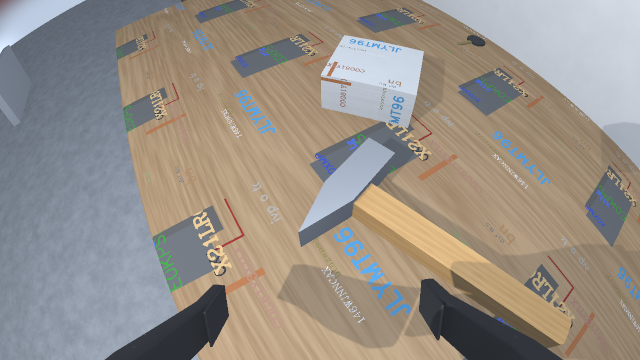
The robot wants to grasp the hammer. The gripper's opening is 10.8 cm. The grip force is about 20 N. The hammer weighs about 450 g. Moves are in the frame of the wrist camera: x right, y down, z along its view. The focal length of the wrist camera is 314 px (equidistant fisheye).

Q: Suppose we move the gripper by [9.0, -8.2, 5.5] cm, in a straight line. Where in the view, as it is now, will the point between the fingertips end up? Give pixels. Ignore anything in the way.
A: [445, 158]

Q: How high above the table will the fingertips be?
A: 4.3 cm

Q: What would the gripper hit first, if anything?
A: Nothing

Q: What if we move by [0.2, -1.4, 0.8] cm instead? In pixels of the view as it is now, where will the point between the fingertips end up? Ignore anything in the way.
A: [326, 273]

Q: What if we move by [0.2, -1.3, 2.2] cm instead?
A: [326, 268]
